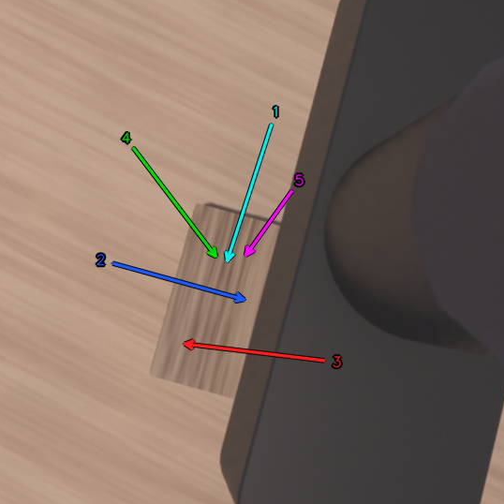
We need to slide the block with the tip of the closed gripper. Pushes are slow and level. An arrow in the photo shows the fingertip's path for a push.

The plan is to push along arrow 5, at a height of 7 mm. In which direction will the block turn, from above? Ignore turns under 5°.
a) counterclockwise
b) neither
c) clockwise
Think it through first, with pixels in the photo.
The push goes from (291, 191) to (246, 254).
In the photo, it goes mostly down.
The center of mass is at (213, 299).
The push's line passes through the center of mass.
Pushing down, through the center of mass, slides it with almost no turn.
Answer: b
